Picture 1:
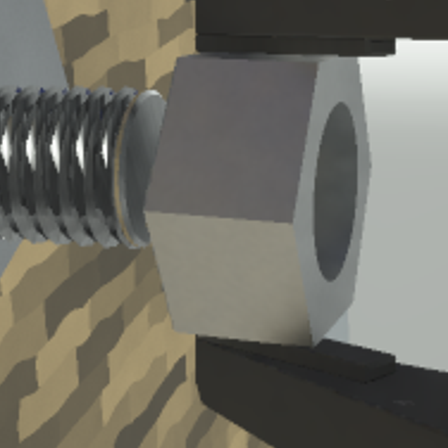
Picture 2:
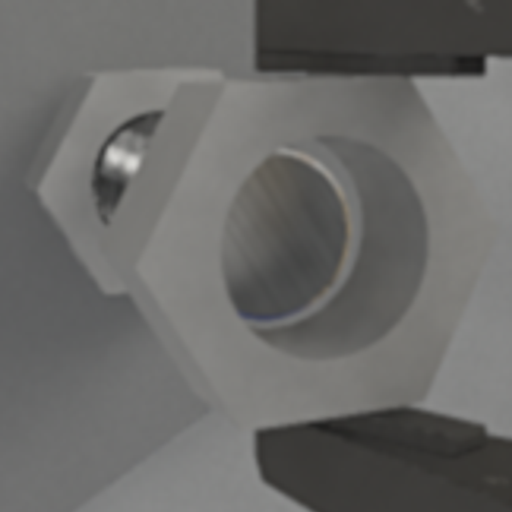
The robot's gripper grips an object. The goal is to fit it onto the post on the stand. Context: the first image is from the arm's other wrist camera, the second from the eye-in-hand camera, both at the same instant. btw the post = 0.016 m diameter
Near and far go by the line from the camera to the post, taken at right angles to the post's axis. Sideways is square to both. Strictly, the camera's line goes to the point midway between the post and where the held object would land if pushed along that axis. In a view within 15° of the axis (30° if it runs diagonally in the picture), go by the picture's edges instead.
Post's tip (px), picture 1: (152, 167)
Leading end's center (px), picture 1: (202, 180)
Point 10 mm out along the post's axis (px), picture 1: (251, 171)
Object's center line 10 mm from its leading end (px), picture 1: (300, 188)
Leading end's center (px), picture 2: (270, 228)
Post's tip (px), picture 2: (270, 234)
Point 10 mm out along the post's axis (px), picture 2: (305, 252)
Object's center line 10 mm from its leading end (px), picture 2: (311, 241)
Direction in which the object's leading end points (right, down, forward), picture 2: [-0.38, 0.03, 0.93]
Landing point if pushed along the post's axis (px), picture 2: (255, 220)
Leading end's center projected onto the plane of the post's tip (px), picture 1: (157, 179)
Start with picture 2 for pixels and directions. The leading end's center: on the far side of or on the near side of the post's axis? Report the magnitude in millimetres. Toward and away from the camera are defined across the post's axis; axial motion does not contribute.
1.8 mm to the near side
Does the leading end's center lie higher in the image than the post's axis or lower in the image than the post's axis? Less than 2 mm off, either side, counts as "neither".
neither
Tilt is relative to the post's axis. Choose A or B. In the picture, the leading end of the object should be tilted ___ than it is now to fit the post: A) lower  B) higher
B
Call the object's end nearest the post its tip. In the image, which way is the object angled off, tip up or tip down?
Tip down
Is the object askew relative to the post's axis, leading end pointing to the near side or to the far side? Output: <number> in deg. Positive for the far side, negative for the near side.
-1
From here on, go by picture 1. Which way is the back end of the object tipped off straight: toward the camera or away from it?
The back end is tipped toward the camera.
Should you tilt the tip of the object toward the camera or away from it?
toward
